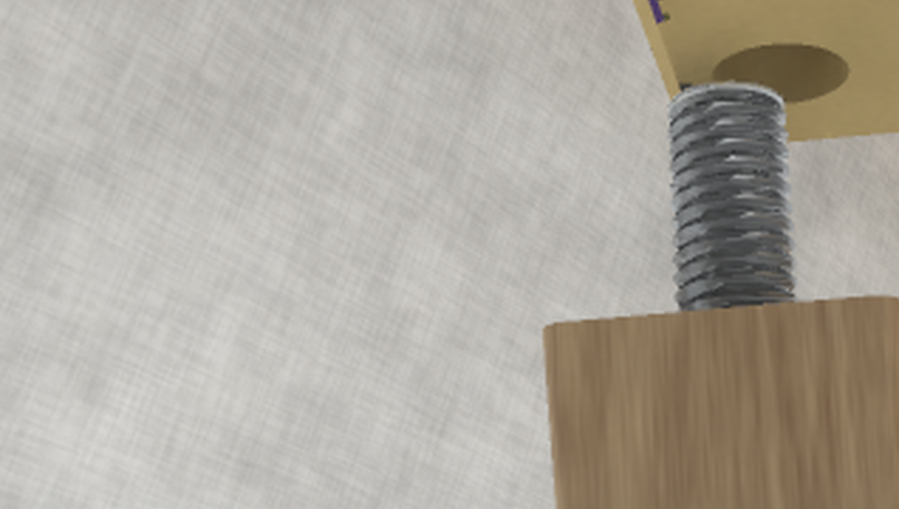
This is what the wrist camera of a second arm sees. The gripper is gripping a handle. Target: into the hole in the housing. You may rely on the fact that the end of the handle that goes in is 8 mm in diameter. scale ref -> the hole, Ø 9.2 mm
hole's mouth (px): x=780, y=75
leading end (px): x=726, y=103
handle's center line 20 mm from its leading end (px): x=741, y=395
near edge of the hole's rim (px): x=779, y=43
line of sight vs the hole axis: 64.2°
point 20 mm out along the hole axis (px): x=798, y=362
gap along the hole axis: 2 mm
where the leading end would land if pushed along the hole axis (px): x=725, y=75
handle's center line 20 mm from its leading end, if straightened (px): x=741, y=395
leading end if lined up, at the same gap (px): x=782, y=103
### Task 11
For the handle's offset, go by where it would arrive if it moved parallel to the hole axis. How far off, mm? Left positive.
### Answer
4 mm
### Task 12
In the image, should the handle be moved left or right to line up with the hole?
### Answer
Right
